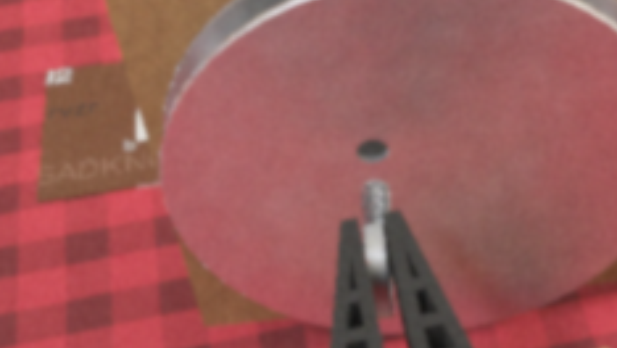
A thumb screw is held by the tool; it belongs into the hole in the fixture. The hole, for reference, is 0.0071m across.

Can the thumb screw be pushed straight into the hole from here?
Yes. It's lined up and straight, so push it straight in.
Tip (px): (375, 189)
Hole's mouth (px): (372, 151)
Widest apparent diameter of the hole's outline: 33 px
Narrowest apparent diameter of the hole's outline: 23 px
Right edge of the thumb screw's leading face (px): (389, 188)
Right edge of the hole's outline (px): (389, 150)
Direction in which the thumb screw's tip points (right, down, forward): [-0.14, -0.70, 0.70]
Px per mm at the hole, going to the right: 4.7
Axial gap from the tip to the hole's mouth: 11 mm
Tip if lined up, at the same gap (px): (374, 189)
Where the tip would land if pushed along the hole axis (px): (372, 151)
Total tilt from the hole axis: 0 degrees
